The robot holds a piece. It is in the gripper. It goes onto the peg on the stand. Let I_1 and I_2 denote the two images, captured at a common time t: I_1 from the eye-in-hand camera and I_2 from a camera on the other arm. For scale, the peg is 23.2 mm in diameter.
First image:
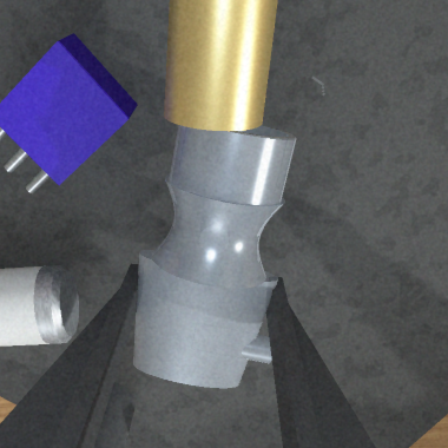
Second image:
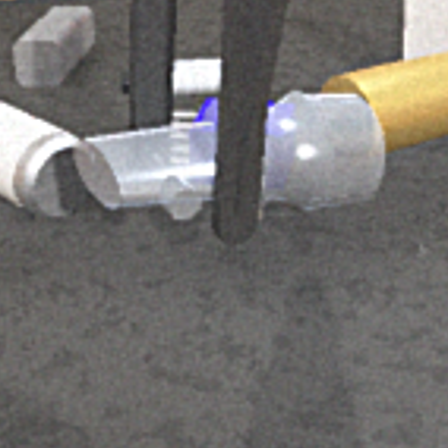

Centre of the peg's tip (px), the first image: (213, 118)
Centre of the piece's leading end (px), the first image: (238, 125)
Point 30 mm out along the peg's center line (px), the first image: (202, 235)
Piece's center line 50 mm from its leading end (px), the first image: (199, 310)
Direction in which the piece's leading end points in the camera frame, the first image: [0.18, -0.91, -0.38]
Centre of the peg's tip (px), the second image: (345, 118)
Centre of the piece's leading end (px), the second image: (352, 148)
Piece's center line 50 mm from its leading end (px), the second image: (176, 164)
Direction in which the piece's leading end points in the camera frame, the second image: [0.91, -0.16, 0.39]
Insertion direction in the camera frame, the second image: [0.86, -0.31, 0.40]
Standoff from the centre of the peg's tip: 2.5 mm
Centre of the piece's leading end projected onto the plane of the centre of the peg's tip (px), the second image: (360, 146)
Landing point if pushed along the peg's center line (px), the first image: (239, 114)
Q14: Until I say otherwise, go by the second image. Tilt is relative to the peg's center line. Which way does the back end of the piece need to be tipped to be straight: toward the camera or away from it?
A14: The back end needs to be tipped toward the camera.
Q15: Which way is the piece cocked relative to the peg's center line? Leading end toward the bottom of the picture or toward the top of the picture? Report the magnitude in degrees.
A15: Down, 9.4 deg
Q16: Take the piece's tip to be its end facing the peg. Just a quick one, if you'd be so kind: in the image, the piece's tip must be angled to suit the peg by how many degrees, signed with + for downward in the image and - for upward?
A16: -9.4°
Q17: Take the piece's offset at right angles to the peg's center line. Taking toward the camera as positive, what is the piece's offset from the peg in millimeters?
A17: 2.7 mm
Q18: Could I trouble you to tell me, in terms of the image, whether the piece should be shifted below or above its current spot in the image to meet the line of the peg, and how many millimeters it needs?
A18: Above, 8.0 mm
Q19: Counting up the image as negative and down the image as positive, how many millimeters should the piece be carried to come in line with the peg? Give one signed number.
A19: -8.0 mm
